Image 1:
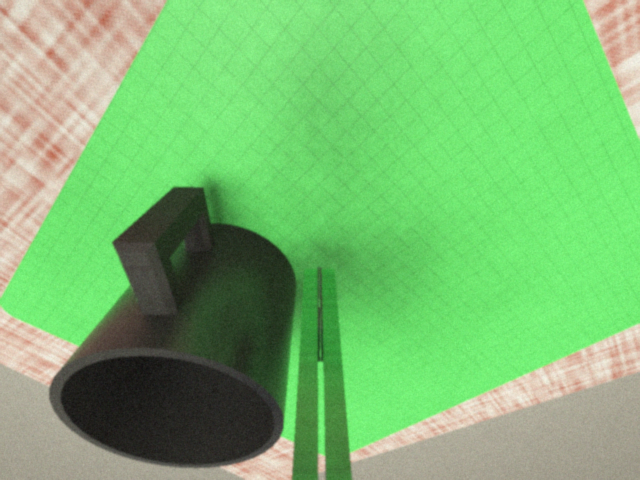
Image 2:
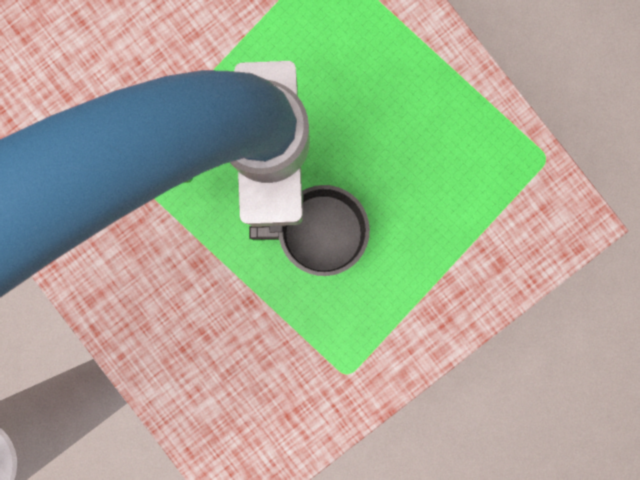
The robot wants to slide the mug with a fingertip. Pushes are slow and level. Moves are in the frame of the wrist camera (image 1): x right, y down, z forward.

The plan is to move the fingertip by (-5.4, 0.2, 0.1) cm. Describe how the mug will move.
It slides, and turns counterclockwise by about 30° (seen from above).
